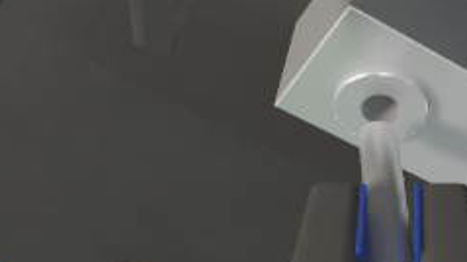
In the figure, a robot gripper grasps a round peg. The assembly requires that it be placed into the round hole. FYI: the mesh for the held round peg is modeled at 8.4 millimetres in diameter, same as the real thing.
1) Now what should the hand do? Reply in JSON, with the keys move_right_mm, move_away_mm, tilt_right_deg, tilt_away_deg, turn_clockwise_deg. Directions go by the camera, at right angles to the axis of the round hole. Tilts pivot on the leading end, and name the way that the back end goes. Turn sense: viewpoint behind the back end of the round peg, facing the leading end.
{"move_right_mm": 0.0, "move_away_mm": -1.1, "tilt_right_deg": -9, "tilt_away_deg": 0, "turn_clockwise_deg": 0}
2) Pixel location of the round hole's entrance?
[380, 109]
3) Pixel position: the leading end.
[377, 134]
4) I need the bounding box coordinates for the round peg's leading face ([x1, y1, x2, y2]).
[358, 121, 396, 148]
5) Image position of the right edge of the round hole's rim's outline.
[400, 112]
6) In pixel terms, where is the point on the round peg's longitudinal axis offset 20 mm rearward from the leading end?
[385, 204]
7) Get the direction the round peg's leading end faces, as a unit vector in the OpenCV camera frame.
[-0.12, -0.71, 0.69]
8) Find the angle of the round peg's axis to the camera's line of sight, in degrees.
45
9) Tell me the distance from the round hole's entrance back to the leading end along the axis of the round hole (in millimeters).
7.0
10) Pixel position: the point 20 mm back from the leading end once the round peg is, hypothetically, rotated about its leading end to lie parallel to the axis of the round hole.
[369, 204]
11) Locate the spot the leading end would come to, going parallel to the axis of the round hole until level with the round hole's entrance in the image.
[380, 113]
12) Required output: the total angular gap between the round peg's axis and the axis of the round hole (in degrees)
9
